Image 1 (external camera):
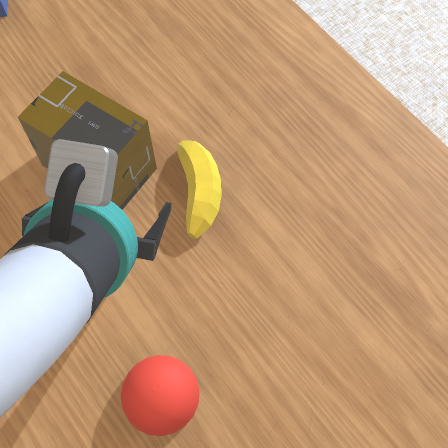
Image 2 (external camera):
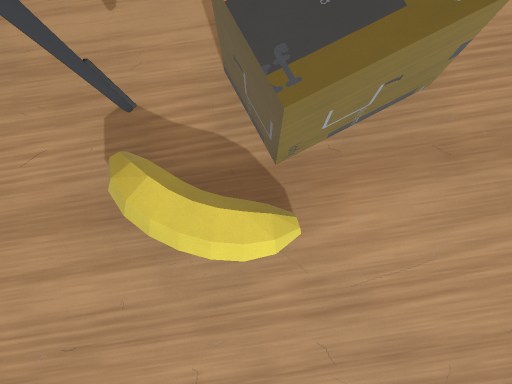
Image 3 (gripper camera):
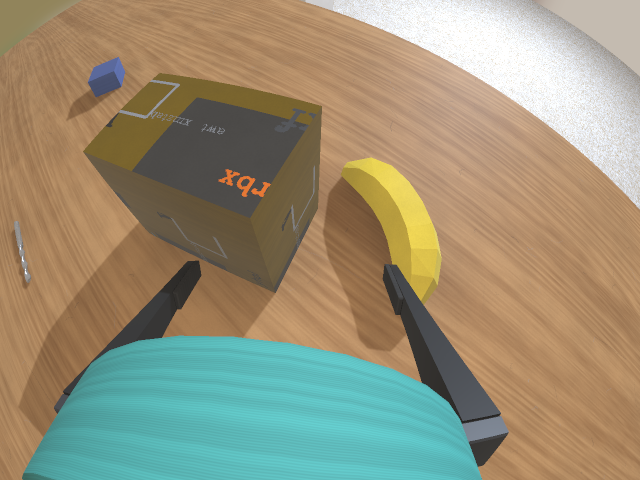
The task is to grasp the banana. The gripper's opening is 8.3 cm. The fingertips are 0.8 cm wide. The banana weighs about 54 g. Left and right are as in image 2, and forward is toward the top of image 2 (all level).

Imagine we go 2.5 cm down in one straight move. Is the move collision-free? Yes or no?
Yes
